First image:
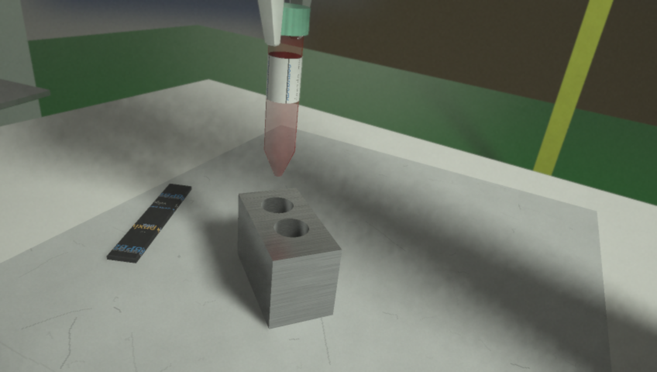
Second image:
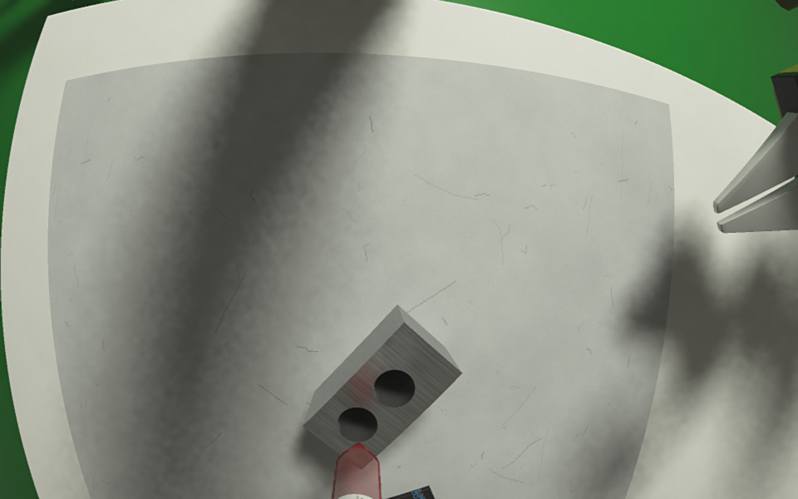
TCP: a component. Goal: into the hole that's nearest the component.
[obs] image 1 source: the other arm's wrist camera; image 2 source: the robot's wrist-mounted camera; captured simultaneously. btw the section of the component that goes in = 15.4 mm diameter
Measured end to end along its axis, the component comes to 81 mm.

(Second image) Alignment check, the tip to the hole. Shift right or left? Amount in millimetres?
0.9 mm left

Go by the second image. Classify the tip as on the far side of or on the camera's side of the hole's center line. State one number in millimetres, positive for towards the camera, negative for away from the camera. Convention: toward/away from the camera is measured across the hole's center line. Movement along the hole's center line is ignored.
-0.1

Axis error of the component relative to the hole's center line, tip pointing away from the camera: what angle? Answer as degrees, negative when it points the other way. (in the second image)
0

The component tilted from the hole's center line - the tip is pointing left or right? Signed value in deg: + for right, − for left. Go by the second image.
0
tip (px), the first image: (278, 175)
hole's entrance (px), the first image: (277, 205)
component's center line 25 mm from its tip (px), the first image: (280, 128)
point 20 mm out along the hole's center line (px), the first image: (279, 170)
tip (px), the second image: (358, 446)
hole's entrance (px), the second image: (357, 425)
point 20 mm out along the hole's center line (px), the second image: (356, 449)
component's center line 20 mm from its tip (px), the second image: (357, 476)
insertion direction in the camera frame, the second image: [-0.07, -0.04, 1.00]
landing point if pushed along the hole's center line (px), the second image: (359, 425)
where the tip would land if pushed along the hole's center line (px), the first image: (276, 205)

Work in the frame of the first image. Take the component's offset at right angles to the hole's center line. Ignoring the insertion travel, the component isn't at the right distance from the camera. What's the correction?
Move it farther from the camera.

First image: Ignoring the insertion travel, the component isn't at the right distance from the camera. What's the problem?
It's too close to the camera.
